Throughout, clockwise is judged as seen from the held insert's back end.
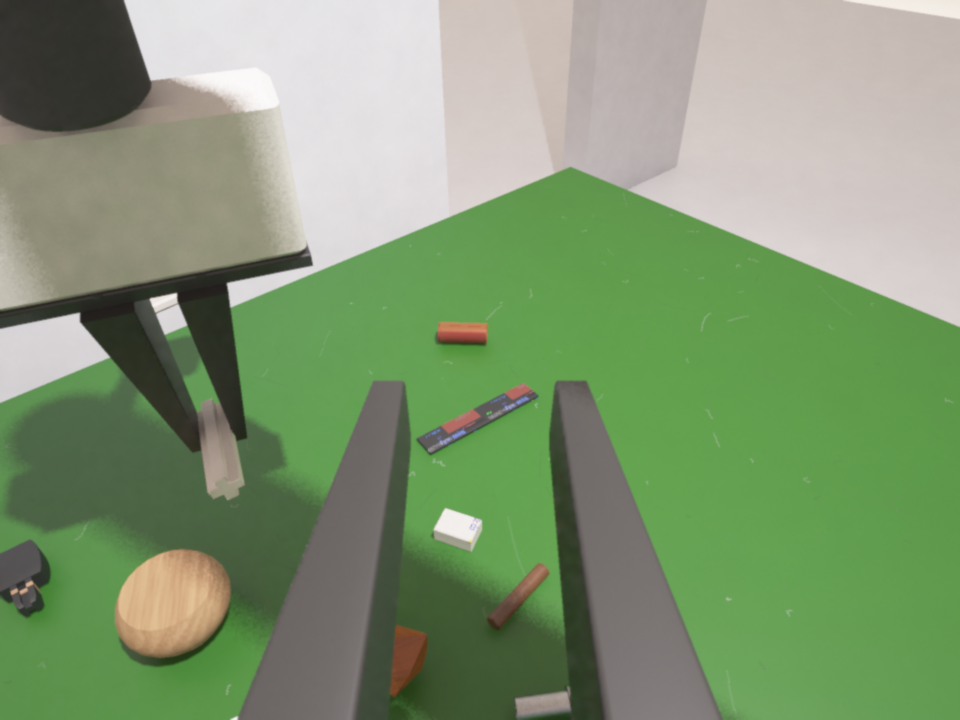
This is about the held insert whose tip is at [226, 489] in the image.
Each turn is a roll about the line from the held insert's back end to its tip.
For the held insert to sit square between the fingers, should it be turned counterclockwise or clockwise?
counterclockwise

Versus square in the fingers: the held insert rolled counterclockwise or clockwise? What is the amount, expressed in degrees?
10.8° clockwise
